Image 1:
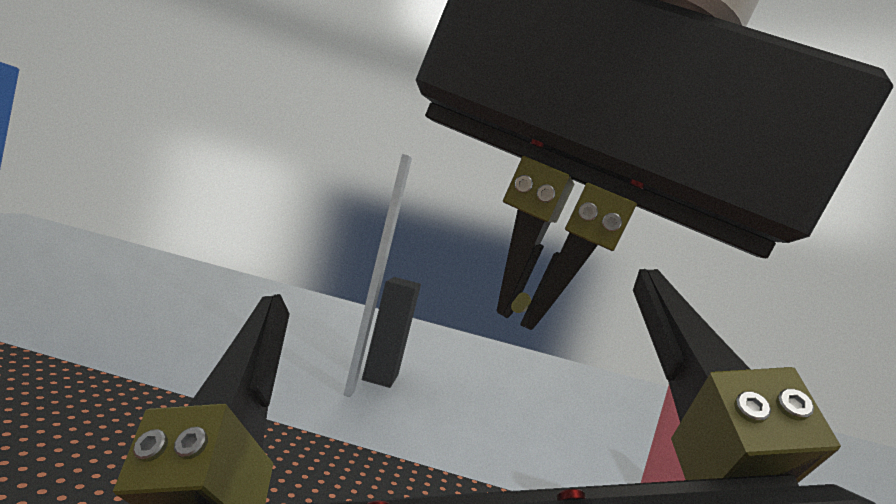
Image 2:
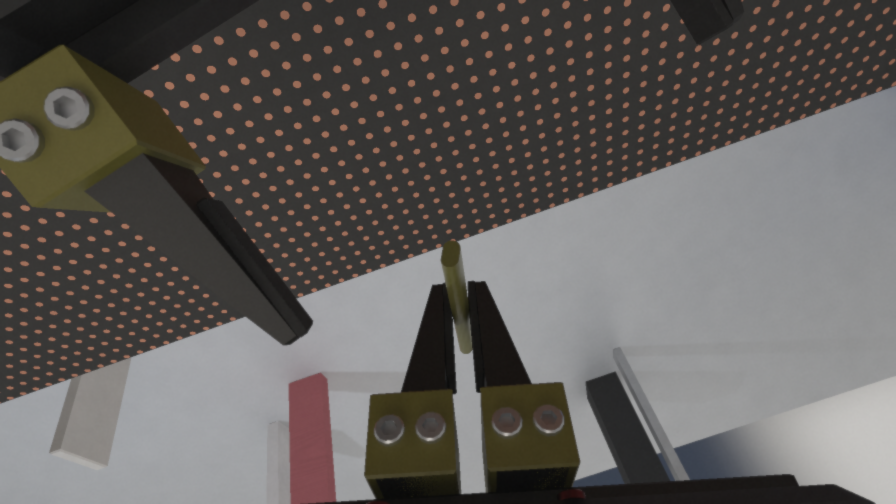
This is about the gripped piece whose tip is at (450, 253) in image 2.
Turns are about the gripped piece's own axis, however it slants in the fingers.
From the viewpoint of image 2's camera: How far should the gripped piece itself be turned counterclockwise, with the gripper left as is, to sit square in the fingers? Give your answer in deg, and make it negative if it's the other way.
11
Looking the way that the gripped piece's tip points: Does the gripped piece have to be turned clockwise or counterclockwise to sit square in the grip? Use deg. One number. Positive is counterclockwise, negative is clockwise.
-11
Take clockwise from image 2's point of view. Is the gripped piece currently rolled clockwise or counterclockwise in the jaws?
clockwise
